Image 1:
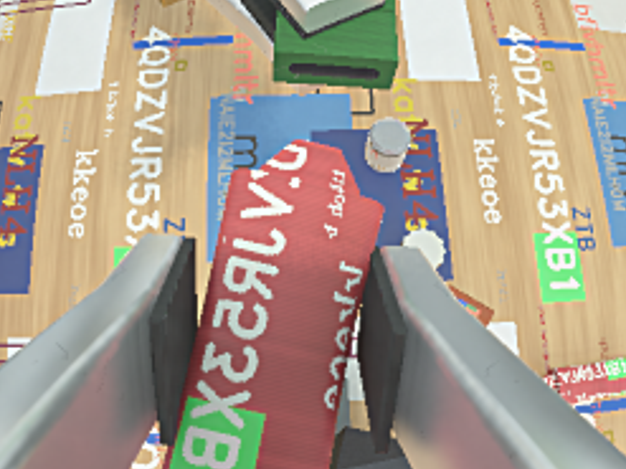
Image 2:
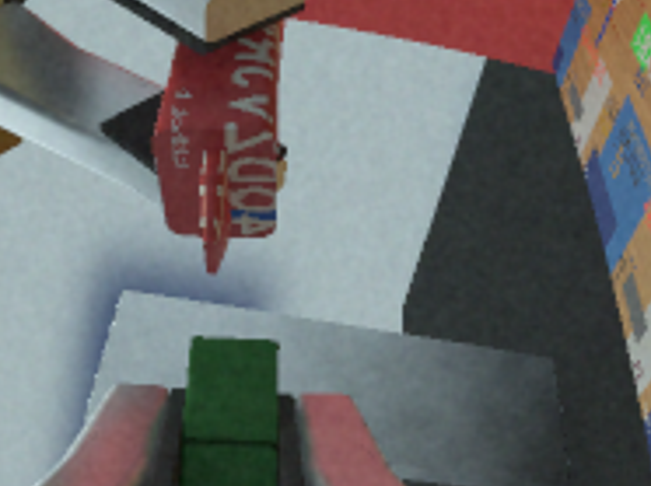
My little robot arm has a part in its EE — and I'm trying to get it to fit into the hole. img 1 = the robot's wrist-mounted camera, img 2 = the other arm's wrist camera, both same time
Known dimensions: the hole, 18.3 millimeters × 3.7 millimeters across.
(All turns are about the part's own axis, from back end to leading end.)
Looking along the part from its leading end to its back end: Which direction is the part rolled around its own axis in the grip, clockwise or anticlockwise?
anticlockwise
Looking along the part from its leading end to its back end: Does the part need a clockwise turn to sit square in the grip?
yes
